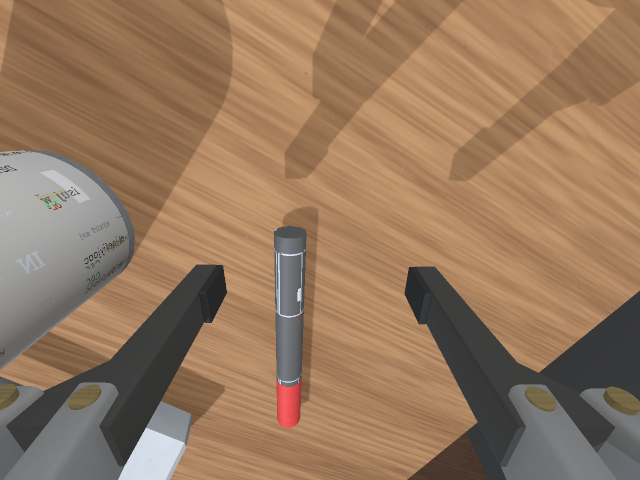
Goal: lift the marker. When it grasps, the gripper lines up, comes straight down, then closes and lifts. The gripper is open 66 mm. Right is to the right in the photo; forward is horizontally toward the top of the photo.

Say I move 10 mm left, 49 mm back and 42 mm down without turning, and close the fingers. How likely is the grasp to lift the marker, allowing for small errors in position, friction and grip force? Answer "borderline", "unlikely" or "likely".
likely

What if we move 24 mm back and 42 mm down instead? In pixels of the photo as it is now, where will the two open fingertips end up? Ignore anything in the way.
(255, 275) and (377, 276)

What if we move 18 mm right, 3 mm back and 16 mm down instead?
(282, 265) and (437, 266)

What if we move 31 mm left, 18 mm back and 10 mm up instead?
(136, 338) and (321, 339)

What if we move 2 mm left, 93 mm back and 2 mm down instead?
(248, 433) and (378, 433)

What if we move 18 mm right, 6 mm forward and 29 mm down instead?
(283, 233) and (429, 234)

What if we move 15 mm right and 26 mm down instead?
(276, 247) and (421, 248)

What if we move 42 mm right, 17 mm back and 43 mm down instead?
(333, 261) and (457, 263)
